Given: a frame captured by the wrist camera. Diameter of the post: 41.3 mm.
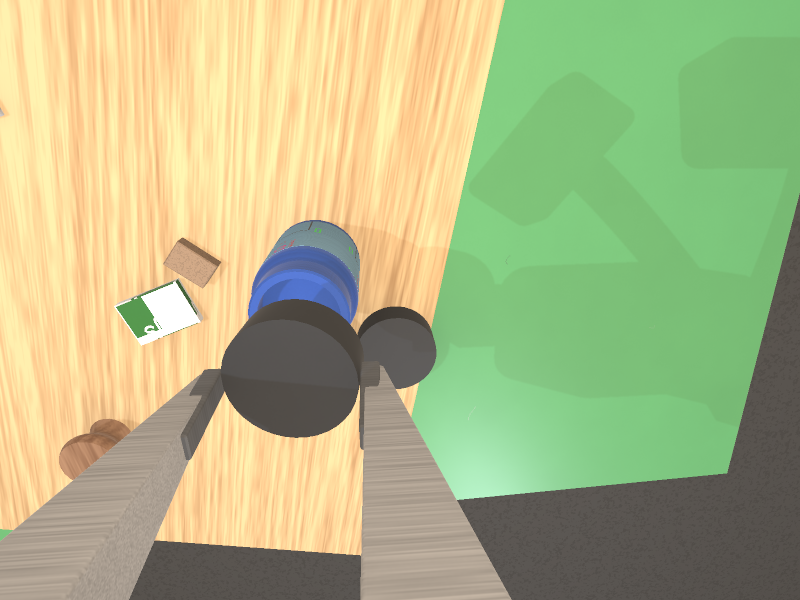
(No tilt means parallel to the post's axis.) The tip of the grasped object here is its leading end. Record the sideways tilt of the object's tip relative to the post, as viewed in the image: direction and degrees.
Right, 6°
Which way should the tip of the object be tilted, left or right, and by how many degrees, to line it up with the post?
Left, 6 degrees
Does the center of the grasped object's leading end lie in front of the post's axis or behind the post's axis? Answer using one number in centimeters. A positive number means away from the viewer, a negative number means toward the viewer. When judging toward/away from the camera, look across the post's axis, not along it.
0.21
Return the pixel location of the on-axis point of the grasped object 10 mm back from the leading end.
(294, 371)
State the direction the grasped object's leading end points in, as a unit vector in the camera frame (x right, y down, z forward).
[0.04, -0.39, 0.92]
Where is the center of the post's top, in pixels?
(299, 317)
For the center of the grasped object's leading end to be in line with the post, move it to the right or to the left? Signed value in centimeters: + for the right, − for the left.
-0.49
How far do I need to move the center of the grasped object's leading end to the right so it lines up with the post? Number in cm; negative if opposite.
-0.49
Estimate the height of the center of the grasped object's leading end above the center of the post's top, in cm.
2.62
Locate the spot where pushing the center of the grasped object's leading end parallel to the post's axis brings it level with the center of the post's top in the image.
(309, 325)
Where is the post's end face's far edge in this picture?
(287, 358)
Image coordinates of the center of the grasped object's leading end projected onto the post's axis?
(289, 348)
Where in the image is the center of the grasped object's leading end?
(301, 356)
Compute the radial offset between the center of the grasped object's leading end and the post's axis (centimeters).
0.53
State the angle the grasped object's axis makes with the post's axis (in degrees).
6
